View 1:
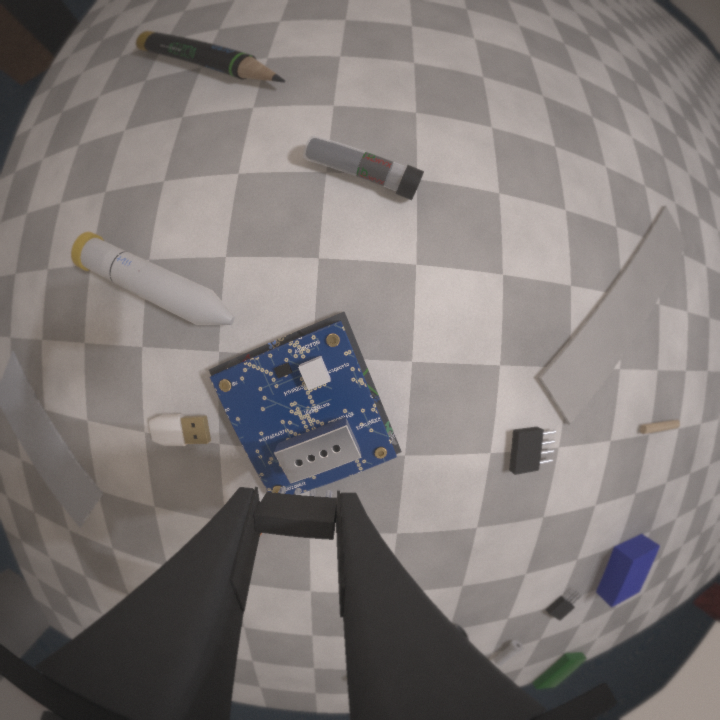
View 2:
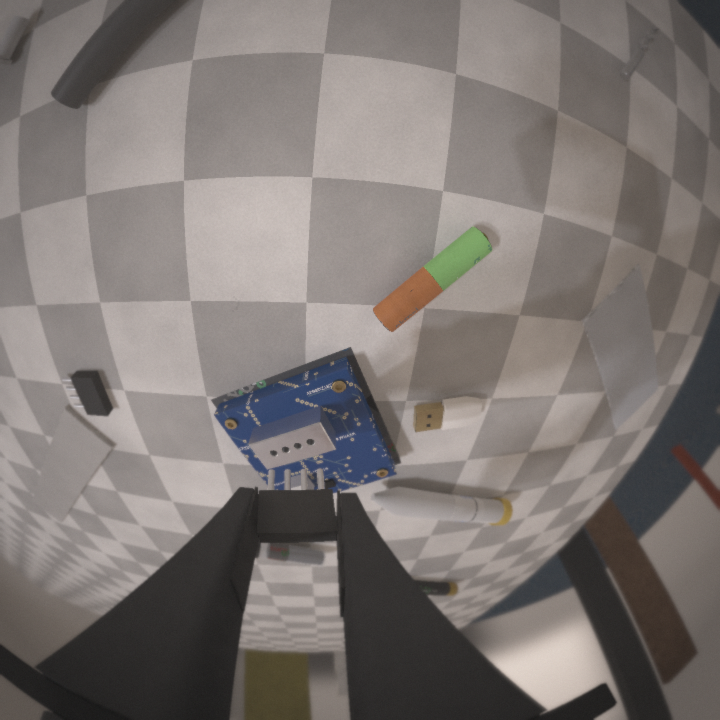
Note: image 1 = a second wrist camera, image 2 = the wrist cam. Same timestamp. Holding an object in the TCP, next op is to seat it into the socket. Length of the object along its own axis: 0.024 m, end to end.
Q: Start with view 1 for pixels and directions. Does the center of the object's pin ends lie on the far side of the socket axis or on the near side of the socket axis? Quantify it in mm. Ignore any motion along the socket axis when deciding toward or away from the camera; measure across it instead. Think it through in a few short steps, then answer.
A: View 1: leading end at (306, 491), socket at (317, 456)
View 2: leading end at (295, 471), socket at (291, 448)
Let g be the gap along the axis, d the offset away from view 1's camera, and s the offset to the right in view 1
s ≈ -2.4 mm
In view 1 it looks 12.1 mm out along the axis: 0.42 g + 0.91 d + 0.02 s = 12.1
In view 2 it looks 7.1 mm out along the axis: 0.68 g - 0.73 d + 0.02 s = 7.1
Solving: g = 16.6 mm, d = 5.7 mm
Answer: 5.7 mm to the far side
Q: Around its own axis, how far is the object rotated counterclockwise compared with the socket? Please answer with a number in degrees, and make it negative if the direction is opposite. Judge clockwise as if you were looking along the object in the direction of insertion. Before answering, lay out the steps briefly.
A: Across its leading end, its midline runs from (280, 488) to (332, 492)
Matched to the socket, that would run from (283, 498) to (329, 483)
So it's rolled about 25° clockwise
Answer: -25
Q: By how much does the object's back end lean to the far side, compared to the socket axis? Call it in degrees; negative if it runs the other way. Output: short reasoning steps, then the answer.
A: Leading end at (306, 491)
20 mm back along its center line: (295, 520)
If it were straight, that would be at (301, 526)
The difference has a component of 4.9 px to the near side
At about 2.8 px/mm, that's 4.9 / 2.8 = 1.8 mm
Its back end leans asin(1.8 / 20) = 5° that way, so its leading end points to the far side
Answer: -5
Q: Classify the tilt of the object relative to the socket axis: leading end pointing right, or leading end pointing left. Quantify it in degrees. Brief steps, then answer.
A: Leading end at (306, 491)
20 mm back along its center line: (295, 520)
If it were straight, that would be at (301, 526)
The difference has a component of 6.4 px left
At about 3.68 px/mm, that's 6.4 / 3.68 = 1.7 mm
Its back end leans asin(1.7 / 20) = 5° that way, so its leading end points right
Answer: 5° right
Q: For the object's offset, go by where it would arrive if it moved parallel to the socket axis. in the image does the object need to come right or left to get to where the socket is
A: right
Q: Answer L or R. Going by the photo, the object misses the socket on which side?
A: L
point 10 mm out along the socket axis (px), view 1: (316, 468)
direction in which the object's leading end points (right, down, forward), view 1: [-0.01, 0.00, 1.00]
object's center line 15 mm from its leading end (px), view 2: (296, 511)
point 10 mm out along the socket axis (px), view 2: (289, 467)
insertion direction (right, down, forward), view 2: [-0.08, -0.42, 0.90]
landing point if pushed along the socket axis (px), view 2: (299, 437)
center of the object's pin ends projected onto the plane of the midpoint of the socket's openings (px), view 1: (309, 468)
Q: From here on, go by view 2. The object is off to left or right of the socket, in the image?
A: Right
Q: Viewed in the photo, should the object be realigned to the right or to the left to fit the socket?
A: Left
